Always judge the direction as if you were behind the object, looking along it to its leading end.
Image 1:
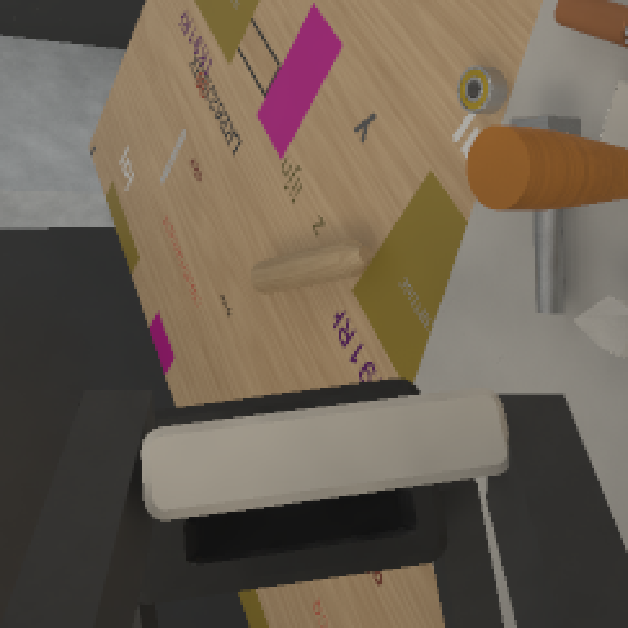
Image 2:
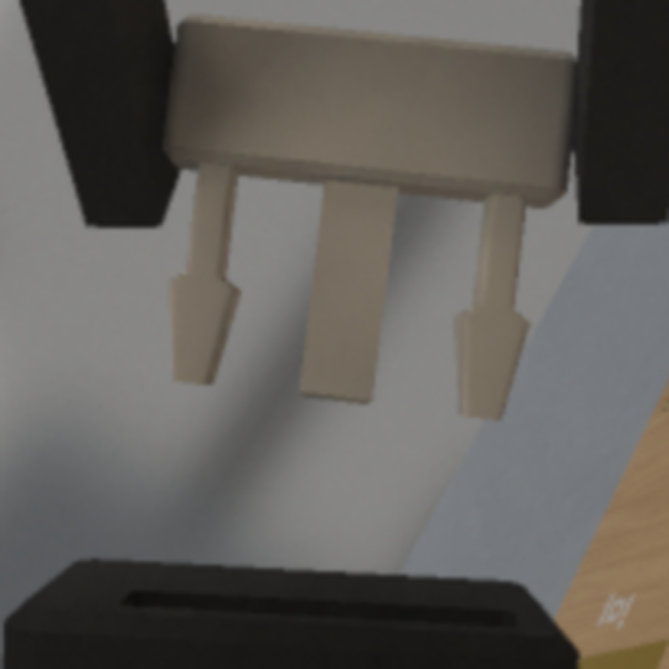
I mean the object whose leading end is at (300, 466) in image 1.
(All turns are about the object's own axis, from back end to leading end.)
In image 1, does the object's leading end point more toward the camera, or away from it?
away
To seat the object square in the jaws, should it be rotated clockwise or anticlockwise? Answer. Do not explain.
clockwise
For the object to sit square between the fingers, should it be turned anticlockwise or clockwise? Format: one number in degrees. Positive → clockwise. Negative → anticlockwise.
8
